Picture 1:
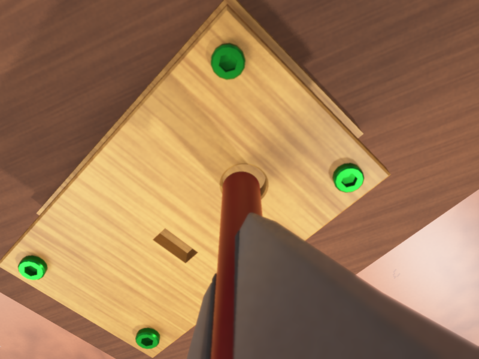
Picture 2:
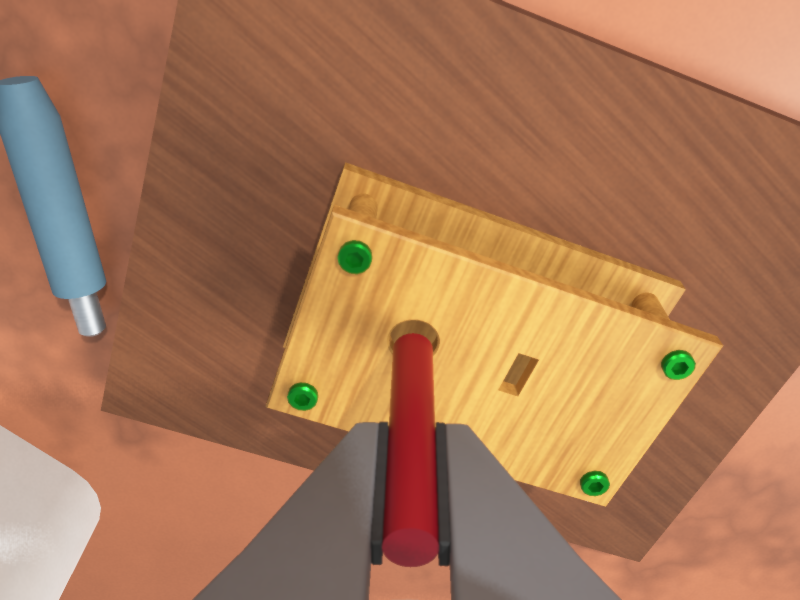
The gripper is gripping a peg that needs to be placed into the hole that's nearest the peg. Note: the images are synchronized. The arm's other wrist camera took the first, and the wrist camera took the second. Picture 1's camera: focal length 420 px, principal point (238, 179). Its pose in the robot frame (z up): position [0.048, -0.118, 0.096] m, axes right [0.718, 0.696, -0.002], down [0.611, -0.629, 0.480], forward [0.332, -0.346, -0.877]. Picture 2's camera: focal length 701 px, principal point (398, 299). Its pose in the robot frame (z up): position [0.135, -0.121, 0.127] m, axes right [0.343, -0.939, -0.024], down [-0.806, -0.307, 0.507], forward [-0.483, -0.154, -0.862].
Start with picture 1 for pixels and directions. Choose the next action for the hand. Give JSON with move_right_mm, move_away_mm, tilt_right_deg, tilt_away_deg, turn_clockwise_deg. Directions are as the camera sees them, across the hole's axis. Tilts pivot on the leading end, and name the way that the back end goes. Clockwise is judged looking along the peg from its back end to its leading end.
{"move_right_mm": 0.5, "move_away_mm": 0.3, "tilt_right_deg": 0, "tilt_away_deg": 0, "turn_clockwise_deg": 0}

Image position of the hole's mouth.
(244, 185)

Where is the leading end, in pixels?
(241, 187)

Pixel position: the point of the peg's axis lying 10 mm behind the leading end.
(241, 220)

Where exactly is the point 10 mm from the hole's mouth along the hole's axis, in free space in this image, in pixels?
(244, 216)

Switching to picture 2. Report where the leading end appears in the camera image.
(412, 349)

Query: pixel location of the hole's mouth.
(413, 341)

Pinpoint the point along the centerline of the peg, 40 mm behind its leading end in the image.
(410, 547)

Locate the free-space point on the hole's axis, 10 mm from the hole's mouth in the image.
(413, 378)

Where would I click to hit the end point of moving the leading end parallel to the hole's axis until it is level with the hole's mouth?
(412, 344)

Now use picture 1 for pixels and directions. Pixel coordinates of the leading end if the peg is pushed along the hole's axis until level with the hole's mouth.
(241, 183)
